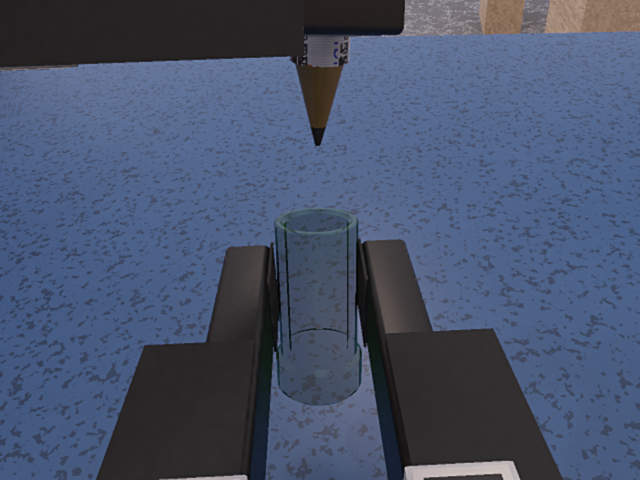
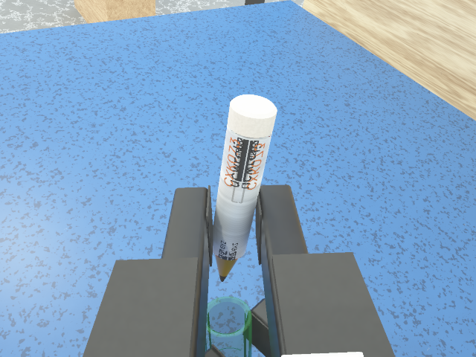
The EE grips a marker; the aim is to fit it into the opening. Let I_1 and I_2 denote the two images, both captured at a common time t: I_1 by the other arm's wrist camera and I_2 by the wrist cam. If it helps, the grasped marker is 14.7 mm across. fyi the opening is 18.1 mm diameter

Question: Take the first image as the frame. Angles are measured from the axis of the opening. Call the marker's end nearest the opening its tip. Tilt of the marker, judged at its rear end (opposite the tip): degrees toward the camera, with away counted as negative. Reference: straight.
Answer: 11°
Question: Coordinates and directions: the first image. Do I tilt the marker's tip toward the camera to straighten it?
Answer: Yes.
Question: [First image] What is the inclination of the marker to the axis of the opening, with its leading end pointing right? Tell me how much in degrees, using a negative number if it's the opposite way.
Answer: -2
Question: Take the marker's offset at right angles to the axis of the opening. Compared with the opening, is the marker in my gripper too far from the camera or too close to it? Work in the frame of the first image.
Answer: It's too far from the camera.
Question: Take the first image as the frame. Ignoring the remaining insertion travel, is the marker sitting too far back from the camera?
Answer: Yes.
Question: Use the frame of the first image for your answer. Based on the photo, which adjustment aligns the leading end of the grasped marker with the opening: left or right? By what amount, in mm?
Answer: 0.8 mm left
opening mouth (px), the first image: (316, 219)
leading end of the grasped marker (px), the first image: (317, 145)
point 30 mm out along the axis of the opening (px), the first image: (314, 109)
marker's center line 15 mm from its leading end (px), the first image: (318, 89)
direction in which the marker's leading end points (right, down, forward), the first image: [-0.03, 0.85, 0.53]
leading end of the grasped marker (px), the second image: (222, 280)
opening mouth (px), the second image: (226, 315)
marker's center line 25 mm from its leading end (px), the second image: (229, 241)
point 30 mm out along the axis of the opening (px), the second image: (224, 268)
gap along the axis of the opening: 20.4 mm
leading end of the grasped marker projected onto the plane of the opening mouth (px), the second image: (223, 311)
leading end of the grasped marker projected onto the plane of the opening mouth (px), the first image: (319, 216)
